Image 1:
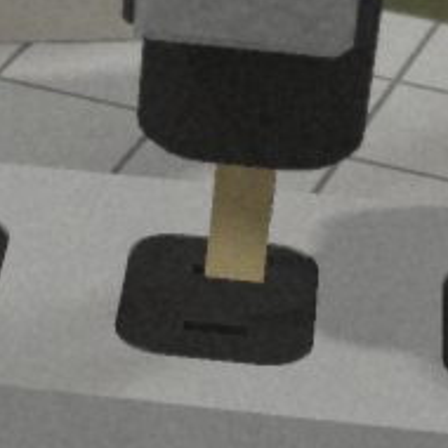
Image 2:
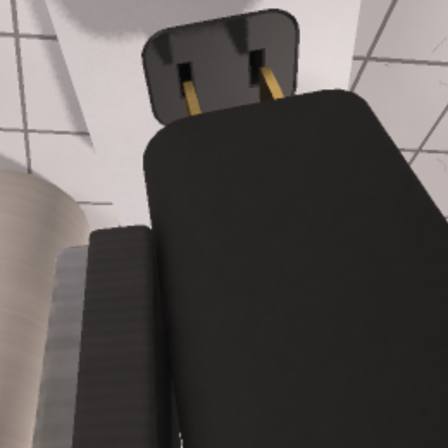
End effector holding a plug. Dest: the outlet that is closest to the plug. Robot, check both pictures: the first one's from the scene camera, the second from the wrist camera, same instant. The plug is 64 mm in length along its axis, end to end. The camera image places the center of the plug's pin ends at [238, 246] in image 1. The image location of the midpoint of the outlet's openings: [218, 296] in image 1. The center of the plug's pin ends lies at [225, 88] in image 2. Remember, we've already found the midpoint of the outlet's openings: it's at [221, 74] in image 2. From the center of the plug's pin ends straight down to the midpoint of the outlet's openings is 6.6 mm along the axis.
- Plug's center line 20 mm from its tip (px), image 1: [256, 87]
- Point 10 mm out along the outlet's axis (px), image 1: [227, 218]
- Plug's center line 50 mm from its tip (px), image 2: [328, 370]
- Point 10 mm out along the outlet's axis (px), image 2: [229, 108]
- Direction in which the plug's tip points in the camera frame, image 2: [-0.09, -0.73, 0.68]
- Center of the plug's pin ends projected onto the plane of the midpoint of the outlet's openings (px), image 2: [220, 67]
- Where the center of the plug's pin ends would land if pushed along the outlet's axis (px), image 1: [233, 298]
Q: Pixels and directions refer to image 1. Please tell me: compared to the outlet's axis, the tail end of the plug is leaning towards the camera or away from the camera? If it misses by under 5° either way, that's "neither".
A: neither
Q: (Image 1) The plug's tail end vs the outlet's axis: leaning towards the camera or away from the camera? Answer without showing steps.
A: Towards
